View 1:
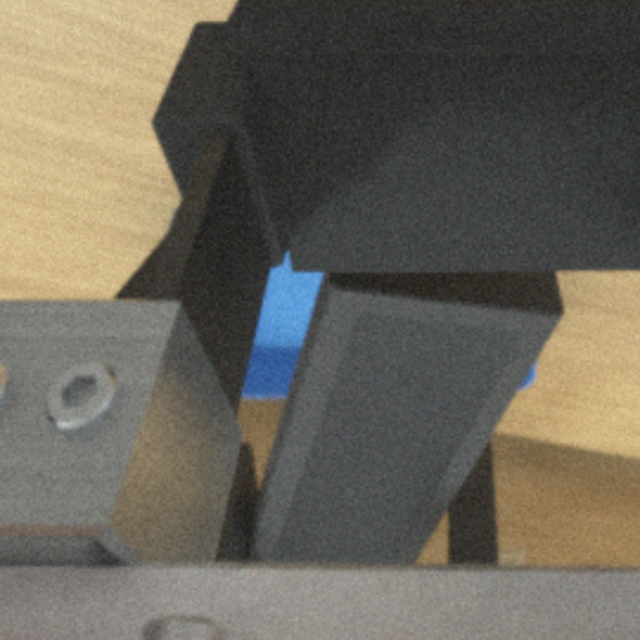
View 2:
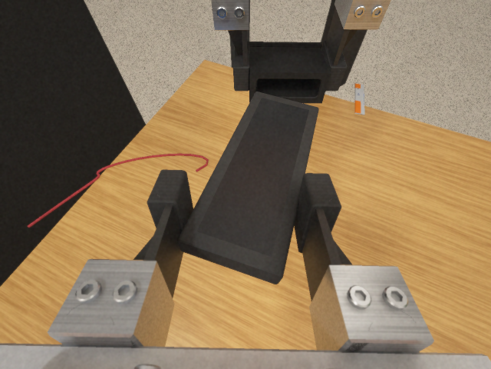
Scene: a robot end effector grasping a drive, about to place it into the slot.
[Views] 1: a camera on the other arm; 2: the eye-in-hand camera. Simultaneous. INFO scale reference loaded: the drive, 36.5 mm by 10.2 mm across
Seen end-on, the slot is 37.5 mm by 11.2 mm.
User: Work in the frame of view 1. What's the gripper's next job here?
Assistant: Tilt the drive's back end 17° right, pivoting on its tip. Turn it 5° counterclockwise, as seen from its back end. Shift the drive 2.7 mm right and 2.5 mm to the near side. Then push it straight in.

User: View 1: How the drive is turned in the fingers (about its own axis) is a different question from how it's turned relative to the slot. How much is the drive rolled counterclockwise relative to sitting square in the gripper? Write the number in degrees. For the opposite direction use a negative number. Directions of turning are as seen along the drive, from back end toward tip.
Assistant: -4
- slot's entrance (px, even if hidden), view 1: [469, 217]
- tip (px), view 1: [450, 274]
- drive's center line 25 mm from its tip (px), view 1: [409, 368]
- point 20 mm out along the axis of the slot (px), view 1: [469, 310]
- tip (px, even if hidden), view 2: [285, 106]
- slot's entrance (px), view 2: [287, 88]
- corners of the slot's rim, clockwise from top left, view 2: [256, 79], [321, 79], [317, 97], [256, 96]
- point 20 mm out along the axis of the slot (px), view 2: [291, 108]
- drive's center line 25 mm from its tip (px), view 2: [274, 134]
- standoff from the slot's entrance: 14.6 mm
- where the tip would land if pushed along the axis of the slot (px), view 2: [282, 92]
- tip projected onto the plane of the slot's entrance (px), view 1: [449, 204]

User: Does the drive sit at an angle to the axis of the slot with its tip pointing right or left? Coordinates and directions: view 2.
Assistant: right
